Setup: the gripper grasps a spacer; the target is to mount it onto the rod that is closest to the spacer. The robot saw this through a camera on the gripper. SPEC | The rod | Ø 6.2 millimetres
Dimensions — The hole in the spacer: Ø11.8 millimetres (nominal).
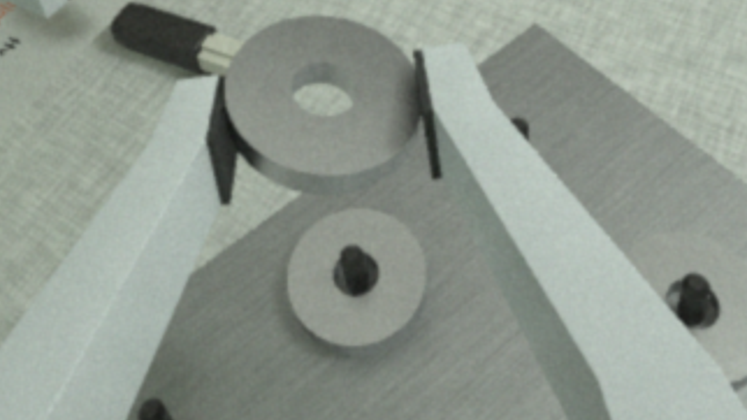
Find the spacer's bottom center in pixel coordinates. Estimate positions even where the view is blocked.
(321, 109)
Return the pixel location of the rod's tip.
(350, 253)
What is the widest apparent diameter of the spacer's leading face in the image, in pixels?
195 px
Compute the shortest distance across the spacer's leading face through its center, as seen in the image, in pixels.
158 px
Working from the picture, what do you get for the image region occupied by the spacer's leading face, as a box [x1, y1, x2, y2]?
[224, 36, 418, 195]
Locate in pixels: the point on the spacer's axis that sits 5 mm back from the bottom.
(324, 91)
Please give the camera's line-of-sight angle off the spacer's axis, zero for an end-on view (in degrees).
39°
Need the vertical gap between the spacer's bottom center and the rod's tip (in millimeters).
77.4 mm
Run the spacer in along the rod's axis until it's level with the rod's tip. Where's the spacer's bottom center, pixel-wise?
(371, 314)
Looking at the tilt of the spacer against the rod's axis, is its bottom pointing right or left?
Left
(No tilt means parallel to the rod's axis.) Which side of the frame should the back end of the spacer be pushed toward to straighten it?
Left
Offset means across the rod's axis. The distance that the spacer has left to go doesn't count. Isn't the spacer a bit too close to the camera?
Yes
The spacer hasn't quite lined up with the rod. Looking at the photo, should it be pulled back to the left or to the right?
It should be pulled back to the left.
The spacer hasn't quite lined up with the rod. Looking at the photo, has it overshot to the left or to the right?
It has overshot to the right.
